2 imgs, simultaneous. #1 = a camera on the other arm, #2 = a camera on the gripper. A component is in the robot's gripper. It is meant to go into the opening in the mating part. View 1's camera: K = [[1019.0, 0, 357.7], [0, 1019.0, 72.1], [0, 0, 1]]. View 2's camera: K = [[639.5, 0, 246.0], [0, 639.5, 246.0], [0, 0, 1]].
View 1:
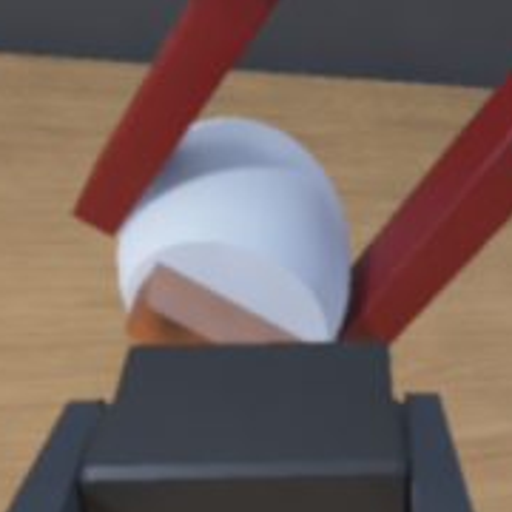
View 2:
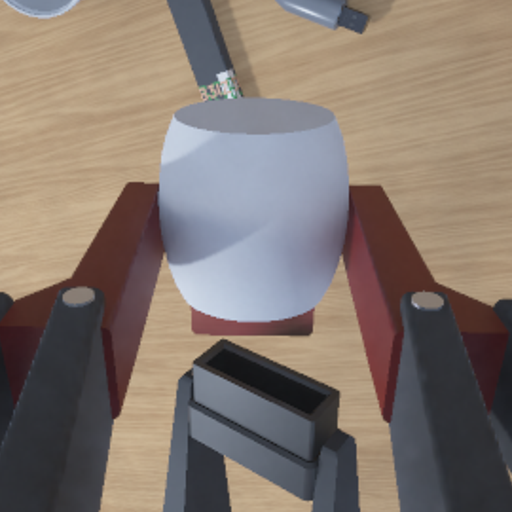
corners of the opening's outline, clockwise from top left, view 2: [204, 361], [224, 345], [327, 393], [309, 412]
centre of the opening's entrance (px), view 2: [264, 376]
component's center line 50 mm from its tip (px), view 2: [254, 127]
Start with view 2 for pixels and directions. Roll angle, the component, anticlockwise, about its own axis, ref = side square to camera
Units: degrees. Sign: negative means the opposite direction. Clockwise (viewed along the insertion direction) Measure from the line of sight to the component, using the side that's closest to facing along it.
0.0
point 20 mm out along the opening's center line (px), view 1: [269, 292]
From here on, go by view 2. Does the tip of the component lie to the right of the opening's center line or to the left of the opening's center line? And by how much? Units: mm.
left, 3 mm
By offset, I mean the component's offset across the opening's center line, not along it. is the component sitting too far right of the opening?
no
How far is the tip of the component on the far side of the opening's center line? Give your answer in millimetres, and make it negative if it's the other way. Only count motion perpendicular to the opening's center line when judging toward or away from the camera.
+7
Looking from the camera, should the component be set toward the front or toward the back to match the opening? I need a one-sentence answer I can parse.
It should be set toward the front.
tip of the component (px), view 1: [220, 364]
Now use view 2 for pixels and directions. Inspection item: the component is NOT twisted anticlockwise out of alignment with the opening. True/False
False
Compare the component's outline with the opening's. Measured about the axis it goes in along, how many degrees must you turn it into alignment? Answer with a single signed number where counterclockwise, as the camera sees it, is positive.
-35.2 degrees
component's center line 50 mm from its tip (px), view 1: [247, 190]
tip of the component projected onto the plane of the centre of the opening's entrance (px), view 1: [213, 406]
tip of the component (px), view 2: [252, 328]
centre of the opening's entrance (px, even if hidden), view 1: [260, 380]
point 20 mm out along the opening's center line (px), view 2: [265, 306]
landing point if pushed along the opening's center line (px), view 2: [252, 357]
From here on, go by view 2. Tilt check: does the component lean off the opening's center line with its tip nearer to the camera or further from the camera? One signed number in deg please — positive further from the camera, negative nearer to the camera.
0.0
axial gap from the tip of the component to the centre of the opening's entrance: 9 mm
